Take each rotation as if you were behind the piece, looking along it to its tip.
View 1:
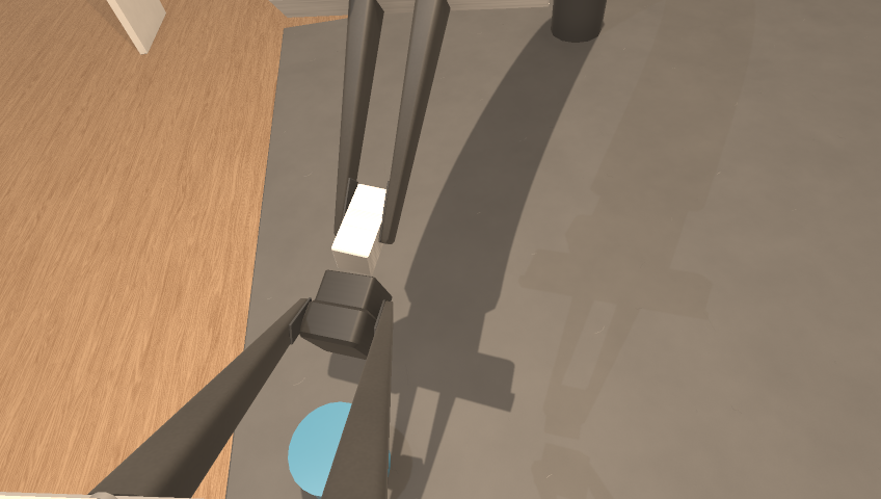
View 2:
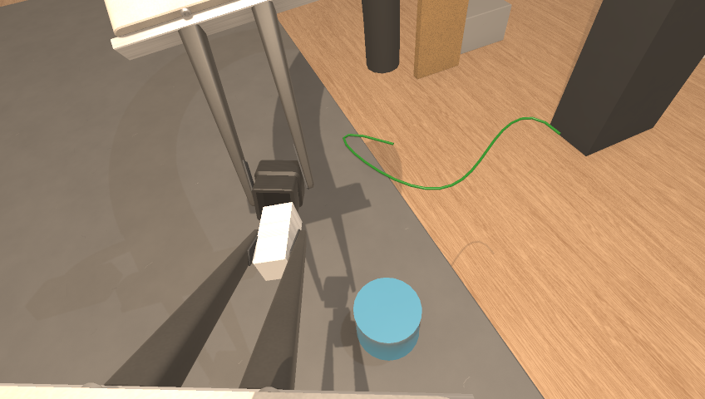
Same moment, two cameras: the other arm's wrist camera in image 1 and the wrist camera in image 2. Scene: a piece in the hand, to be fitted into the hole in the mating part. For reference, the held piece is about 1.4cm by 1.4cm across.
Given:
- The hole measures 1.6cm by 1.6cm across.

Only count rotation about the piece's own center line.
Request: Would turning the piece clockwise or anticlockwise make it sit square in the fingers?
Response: clockwise
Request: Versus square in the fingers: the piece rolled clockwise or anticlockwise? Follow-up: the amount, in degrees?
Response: anticlockwise, 13°
